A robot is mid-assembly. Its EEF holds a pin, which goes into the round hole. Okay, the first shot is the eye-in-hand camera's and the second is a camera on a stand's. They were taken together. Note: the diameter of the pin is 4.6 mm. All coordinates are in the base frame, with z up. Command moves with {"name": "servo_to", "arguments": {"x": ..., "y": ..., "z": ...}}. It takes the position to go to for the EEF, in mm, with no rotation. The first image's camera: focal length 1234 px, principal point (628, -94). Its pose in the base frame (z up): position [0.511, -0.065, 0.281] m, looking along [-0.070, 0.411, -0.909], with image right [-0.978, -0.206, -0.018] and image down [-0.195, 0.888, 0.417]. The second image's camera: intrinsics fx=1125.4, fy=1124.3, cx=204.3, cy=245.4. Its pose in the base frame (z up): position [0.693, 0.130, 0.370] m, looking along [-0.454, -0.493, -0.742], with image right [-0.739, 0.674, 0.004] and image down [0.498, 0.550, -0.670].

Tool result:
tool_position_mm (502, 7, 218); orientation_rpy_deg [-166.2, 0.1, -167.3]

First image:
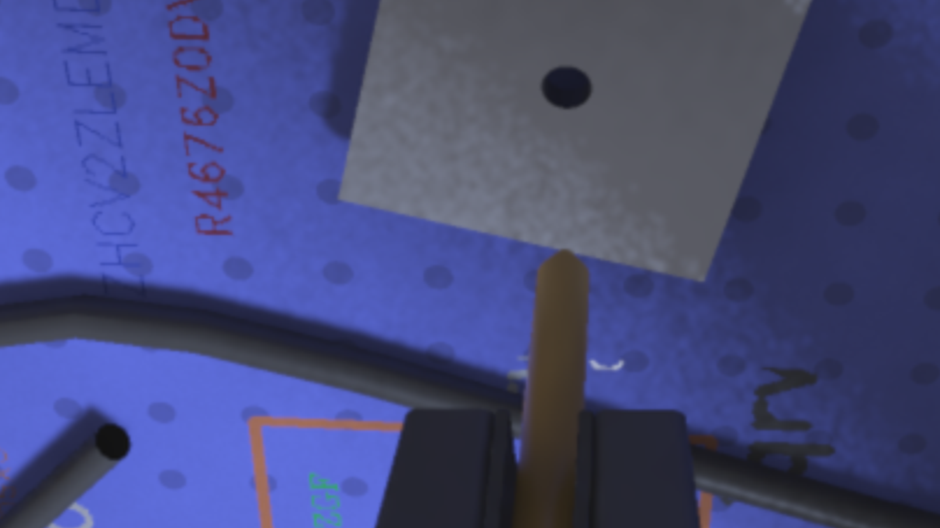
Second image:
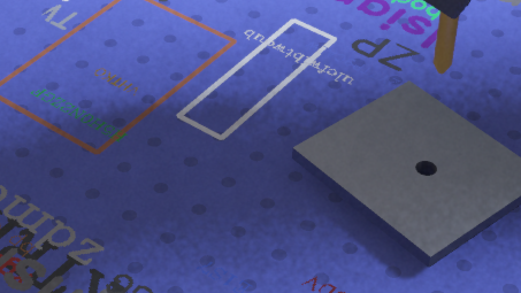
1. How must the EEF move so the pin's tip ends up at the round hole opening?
{"name": "servo_to", "arguments": {"x": 503, "y": 9, "z": 188}}

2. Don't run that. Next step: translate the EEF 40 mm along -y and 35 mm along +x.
{"name": "servo_to", "arguments": {"x": 537, "y": -33, "z": 218}}

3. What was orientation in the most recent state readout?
[-166.2, 0.1, -167.3]
